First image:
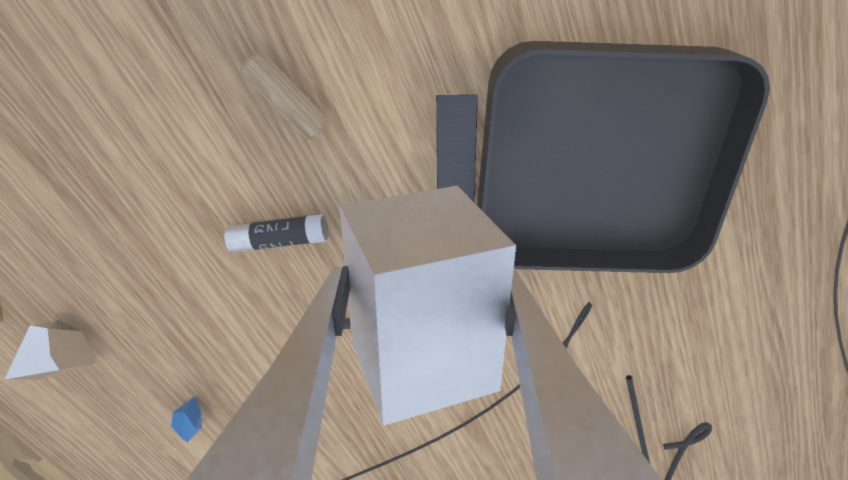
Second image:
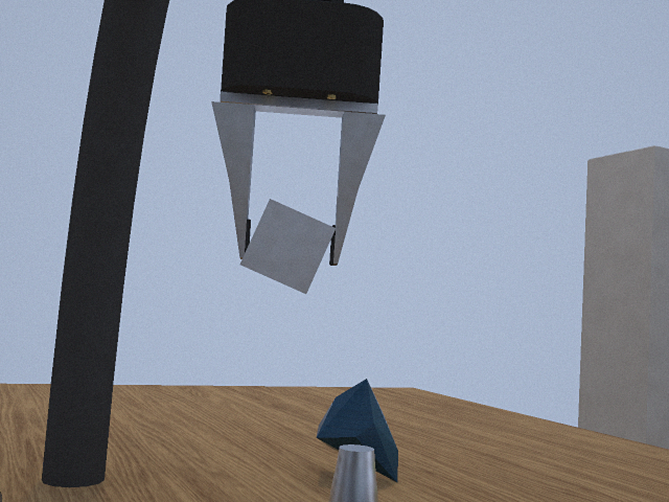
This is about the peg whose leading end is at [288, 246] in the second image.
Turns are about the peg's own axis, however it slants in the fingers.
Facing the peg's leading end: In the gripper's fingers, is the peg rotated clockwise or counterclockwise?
Clockwise

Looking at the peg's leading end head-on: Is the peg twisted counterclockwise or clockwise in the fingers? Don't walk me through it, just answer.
Clockwise

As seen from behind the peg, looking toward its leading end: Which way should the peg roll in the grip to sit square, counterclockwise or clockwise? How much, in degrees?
Clockwise, 20.4 degrees

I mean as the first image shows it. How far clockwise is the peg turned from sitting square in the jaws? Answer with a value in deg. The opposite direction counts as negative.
-20.4
